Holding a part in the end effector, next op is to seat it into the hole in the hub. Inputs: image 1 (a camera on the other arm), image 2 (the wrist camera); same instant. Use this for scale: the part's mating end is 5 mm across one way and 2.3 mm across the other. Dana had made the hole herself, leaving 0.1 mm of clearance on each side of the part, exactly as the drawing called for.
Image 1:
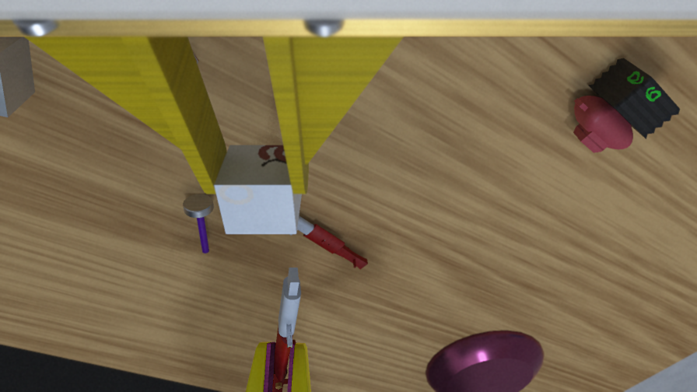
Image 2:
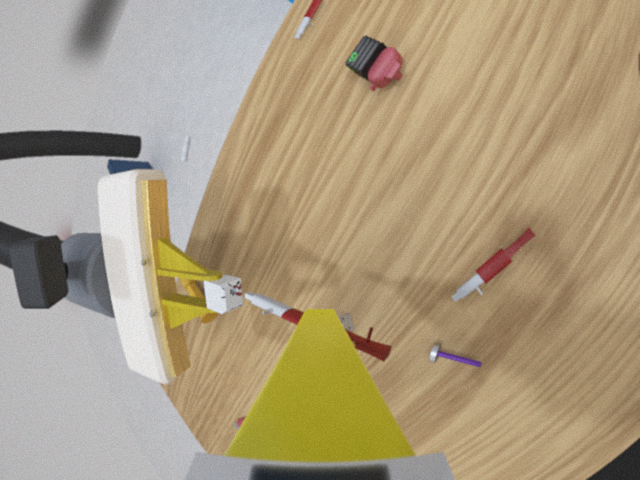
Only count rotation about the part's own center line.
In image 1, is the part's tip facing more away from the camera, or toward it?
toward

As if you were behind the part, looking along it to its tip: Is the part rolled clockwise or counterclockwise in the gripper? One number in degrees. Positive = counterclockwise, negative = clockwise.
-9
